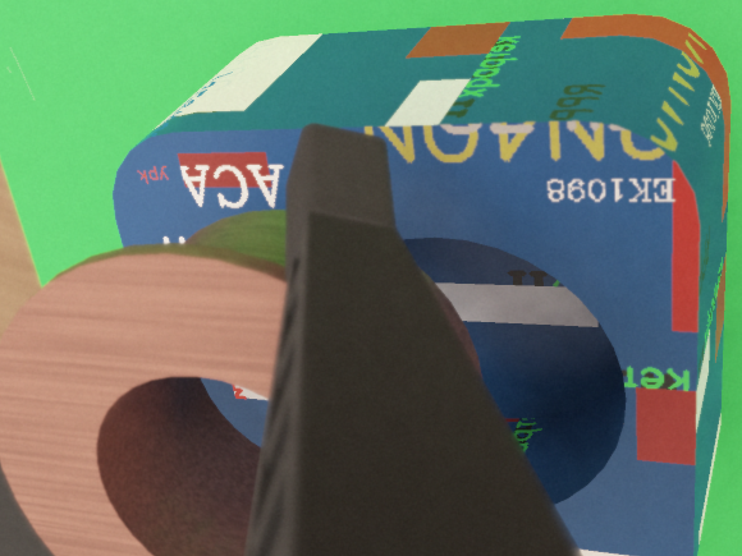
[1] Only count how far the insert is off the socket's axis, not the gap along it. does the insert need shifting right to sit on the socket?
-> yes
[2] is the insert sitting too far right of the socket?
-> no
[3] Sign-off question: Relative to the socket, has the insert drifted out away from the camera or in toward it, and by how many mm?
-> In toward the camera, 4 mm
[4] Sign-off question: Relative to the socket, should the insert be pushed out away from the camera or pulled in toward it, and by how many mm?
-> Out away from the camera, 4 mm
